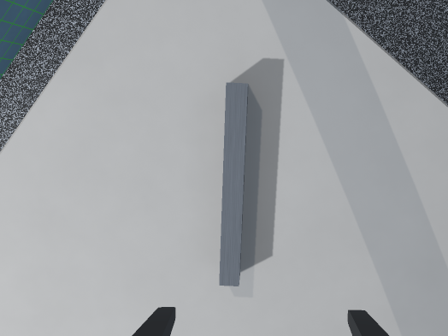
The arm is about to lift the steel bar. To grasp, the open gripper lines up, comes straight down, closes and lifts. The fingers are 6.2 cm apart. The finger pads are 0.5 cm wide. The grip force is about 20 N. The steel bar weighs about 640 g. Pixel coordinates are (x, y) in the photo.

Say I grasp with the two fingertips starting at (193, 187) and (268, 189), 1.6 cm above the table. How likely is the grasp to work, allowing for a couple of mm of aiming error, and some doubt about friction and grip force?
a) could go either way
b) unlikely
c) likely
c
